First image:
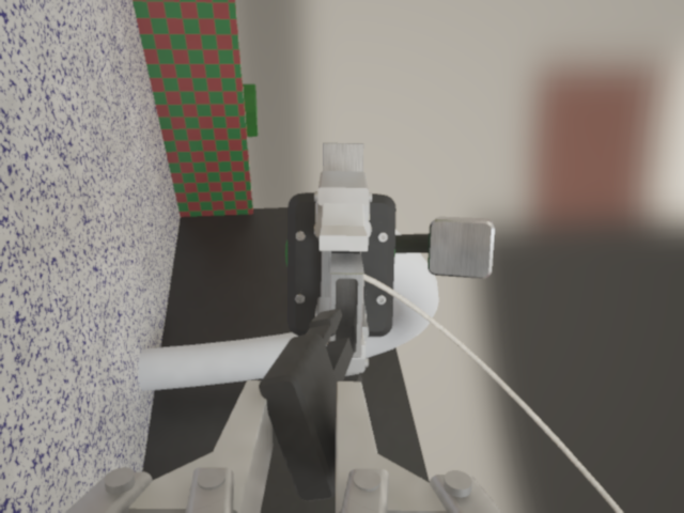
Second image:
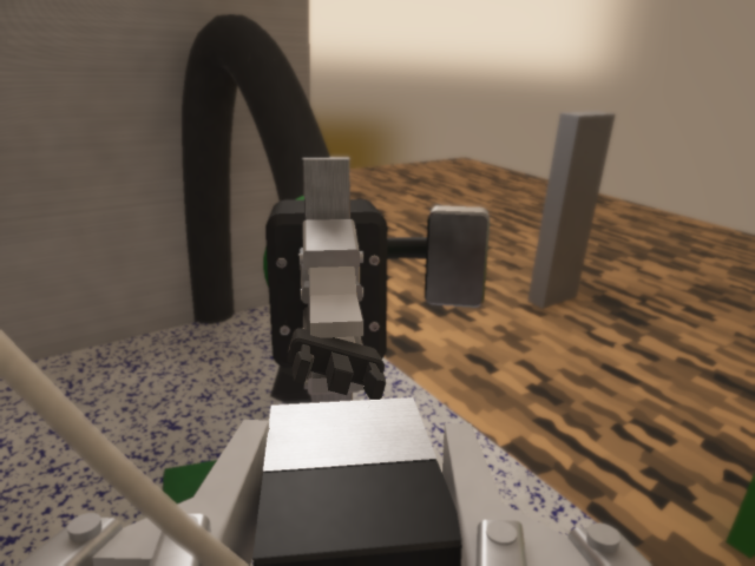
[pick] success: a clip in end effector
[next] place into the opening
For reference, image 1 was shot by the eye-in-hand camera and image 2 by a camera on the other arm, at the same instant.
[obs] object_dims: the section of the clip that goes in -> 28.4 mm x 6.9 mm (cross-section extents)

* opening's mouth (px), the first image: (346, 317)
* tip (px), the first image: (341, 347)
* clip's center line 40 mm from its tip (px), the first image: (306, 421)
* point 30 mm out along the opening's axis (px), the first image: (347, 356)
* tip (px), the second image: (341, 382)
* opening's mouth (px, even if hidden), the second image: (343, 423)
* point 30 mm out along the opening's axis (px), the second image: (337, 369)
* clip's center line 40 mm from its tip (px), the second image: (334, 354)
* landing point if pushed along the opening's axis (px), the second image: (347, 430)
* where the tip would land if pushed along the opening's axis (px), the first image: (340, 314)

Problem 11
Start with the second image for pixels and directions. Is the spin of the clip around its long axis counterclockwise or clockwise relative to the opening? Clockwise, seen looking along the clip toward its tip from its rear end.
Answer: counterclockwise

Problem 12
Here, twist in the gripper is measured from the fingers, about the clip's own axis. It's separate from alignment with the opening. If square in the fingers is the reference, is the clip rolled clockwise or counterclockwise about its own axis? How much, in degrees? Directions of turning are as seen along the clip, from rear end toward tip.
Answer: counterclockwise, 18°

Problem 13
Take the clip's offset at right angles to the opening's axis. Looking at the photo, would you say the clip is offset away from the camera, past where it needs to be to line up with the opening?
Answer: Yes

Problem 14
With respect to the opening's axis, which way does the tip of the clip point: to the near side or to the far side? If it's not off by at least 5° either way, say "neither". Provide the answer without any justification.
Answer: near side

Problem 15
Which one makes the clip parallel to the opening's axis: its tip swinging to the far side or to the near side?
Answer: far side

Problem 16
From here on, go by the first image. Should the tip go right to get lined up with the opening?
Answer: yes

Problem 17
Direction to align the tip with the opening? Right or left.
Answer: right
